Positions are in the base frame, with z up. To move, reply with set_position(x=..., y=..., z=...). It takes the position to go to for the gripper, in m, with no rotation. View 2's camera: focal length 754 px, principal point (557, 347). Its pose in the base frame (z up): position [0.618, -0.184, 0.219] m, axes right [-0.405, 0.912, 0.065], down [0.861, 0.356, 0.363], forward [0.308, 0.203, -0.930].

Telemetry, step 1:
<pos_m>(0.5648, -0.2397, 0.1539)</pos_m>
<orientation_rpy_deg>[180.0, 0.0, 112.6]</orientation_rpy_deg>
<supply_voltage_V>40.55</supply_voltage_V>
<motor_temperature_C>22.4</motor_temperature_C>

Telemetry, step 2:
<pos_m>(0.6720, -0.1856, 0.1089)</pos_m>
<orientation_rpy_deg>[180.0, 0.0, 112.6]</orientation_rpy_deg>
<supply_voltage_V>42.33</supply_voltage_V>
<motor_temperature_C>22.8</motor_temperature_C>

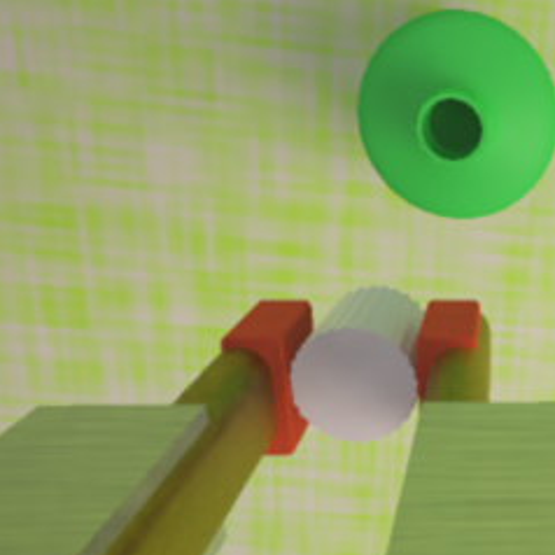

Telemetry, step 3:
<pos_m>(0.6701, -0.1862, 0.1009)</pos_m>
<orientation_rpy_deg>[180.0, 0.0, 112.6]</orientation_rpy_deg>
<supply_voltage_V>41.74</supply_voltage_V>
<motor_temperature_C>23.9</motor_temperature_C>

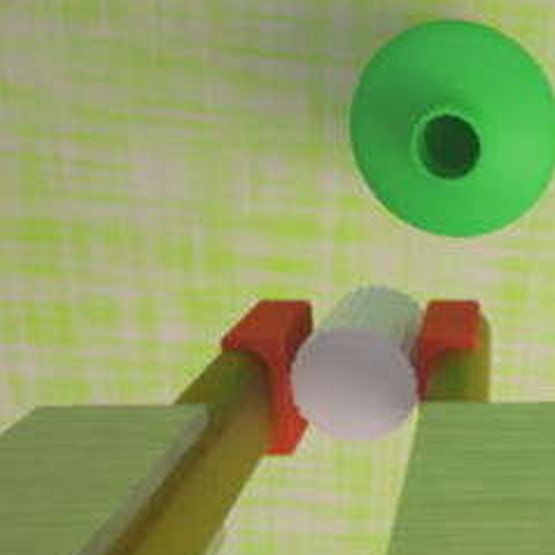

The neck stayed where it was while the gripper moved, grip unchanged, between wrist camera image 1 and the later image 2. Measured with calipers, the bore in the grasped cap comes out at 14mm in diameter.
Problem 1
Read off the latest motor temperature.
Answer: 23.9 C
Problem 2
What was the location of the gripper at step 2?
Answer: (0.6720, -0.1856, 0.1089)
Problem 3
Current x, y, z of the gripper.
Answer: (0.6701, -0.1862, 0.1009)
